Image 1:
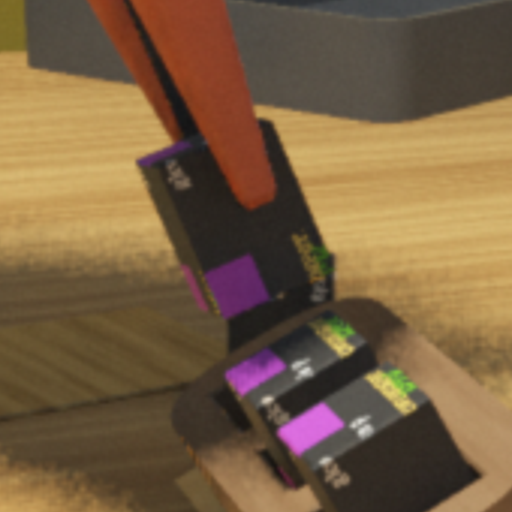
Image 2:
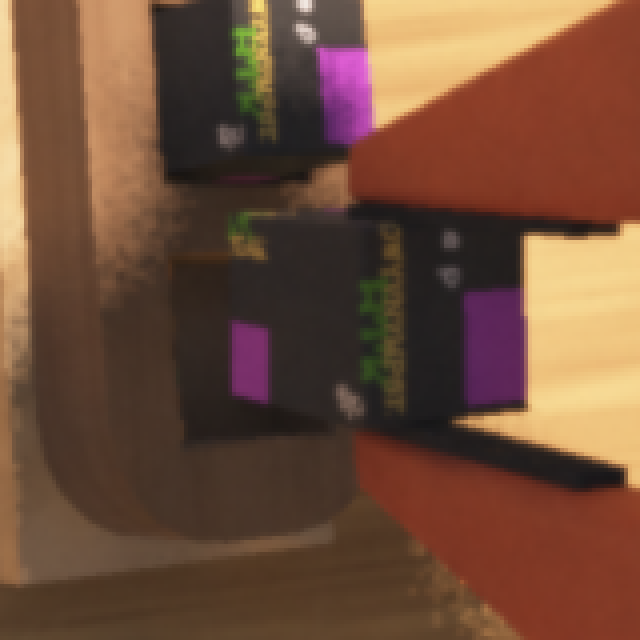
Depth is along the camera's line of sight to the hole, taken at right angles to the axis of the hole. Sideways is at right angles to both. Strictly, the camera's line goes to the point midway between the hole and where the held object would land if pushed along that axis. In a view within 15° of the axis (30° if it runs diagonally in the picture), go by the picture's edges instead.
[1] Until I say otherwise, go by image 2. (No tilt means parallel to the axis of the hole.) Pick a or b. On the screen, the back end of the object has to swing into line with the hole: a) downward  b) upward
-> b
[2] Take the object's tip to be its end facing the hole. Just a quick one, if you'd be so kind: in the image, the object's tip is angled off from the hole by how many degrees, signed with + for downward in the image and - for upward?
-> -9°
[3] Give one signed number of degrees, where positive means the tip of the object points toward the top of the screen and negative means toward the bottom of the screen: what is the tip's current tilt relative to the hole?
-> 9
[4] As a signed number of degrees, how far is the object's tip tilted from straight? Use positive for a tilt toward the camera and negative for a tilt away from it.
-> -8°
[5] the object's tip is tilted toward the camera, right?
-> no
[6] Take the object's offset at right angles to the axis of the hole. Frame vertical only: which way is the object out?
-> Toward the top
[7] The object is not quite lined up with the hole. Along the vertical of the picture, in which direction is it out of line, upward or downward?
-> Upward
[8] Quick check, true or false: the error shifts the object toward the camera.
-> True
